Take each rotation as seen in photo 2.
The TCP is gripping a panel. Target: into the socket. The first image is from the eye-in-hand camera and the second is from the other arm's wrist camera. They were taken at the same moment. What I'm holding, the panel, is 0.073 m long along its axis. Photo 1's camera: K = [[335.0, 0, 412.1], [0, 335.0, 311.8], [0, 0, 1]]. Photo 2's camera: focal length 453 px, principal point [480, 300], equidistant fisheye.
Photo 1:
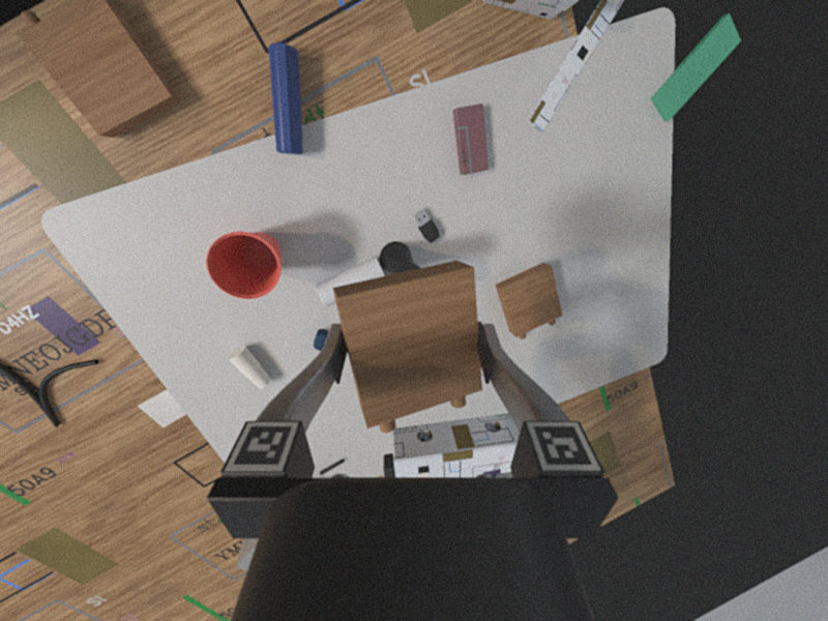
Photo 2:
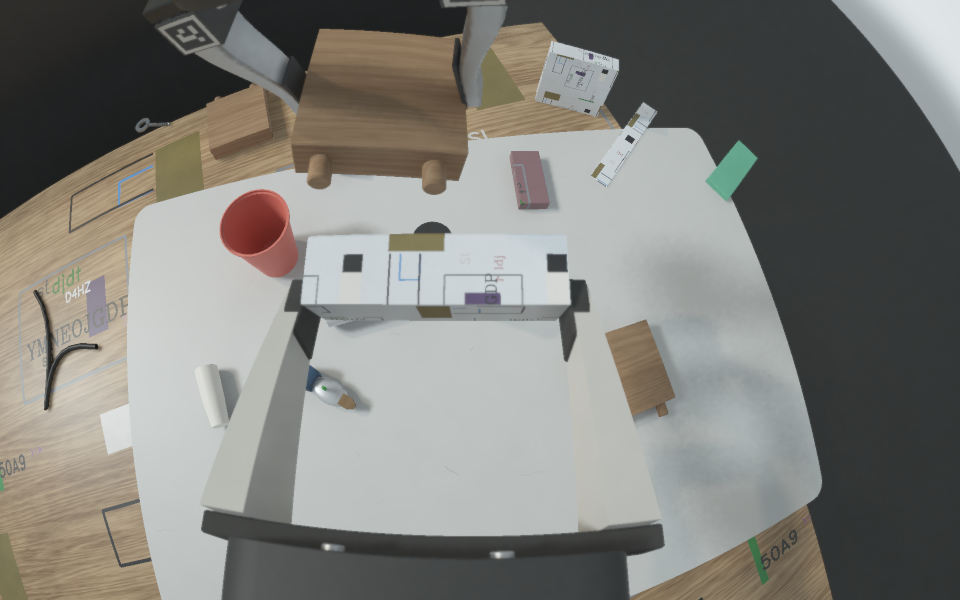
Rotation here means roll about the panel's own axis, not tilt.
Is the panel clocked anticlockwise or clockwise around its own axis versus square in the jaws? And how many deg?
19° clockwise

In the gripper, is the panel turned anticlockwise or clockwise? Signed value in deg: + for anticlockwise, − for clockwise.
-19
